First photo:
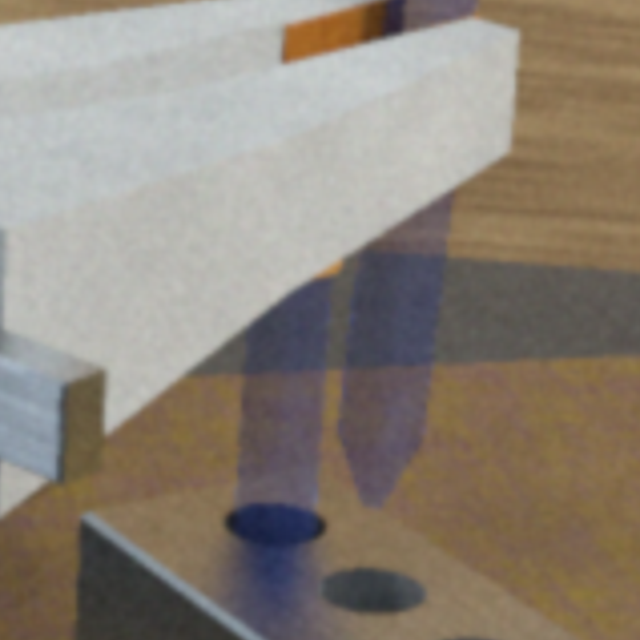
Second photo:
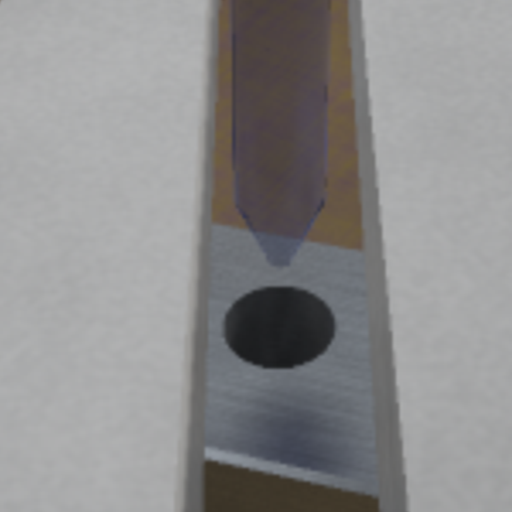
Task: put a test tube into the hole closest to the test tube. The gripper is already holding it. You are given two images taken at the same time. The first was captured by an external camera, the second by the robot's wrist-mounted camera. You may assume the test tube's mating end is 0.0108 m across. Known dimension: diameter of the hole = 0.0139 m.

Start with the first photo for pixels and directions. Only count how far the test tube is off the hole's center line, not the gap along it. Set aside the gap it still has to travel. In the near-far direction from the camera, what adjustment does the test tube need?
Move it farther from the camera.

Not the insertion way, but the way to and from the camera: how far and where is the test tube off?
1.4 mm too close to the camera

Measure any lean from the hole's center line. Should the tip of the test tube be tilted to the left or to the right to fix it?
The tip should be tilted to the right.

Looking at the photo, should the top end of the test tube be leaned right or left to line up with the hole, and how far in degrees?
Left, 2°

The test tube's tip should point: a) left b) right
b

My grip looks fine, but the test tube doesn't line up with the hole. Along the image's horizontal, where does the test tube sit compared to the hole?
To the left of it.

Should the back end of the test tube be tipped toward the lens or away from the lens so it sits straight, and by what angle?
Toward the lens, 2°

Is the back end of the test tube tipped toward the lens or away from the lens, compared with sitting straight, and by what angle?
Away from the lens, 2°

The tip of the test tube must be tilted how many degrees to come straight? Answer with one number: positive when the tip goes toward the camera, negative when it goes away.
-2°
